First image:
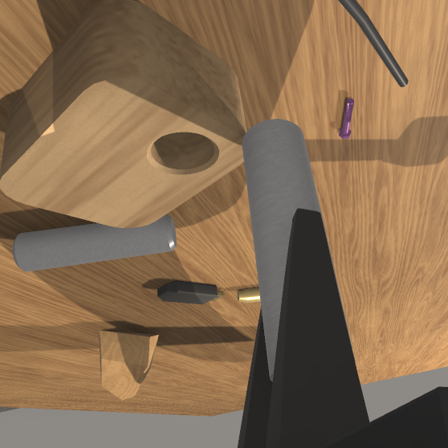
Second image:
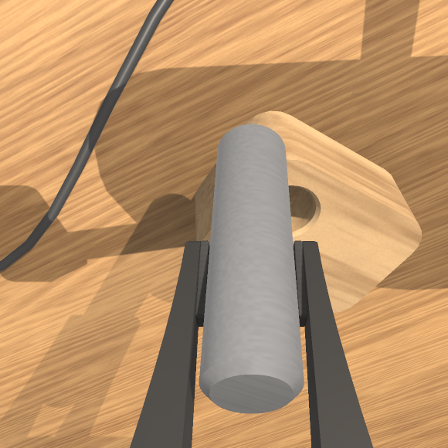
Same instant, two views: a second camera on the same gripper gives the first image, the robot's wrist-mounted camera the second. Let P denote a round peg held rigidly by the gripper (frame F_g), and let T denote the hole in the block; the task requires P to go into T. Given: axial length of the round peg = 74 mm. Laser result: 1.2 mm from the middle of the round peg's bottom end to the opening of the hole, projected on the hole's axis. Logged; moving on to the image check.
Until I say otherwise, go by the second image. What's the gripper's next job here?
Swing the round peg's tail end 7° to the right and 3° nearer to the camera, pivoting on its tip. Shift the round peg 5.9 mm to the right and 27.8 mm further from the camera. Then push it straight in.

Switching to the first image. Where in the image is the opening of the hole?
(183, 154)

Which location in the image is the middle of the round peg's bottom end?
(272, 137)

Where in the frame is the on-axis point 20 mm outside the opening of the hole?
(188, 210)

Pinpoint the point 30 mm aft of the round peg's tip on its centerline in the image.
(286, 216)

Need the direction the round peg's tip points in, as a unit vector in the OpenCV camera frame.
[-0.15, -0.83, 0.54]

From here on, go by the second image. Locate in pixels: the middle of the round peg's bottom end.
(251, 148)

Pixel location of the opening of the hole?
(286, 213)

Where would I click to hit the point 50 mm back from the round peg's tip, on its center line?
(251, 288)

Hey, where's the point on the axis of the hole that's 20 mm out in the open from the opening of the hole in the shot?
(298, 256)

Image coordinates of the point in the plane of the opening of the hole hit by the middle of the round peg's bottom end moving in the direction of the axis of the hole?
(251, 146)

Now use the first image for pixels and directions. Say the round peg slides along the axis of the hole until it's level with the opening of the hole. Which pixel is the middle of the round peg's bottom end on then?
(271, 135)

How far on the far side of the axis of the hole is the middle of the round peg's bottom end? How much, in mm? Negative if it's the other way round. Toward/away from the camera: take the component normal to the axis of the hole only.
-4.6

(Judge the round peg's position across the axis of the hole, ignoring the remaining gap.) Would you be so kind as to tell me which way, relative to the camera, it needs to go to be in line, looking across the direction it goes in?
Away from the camera
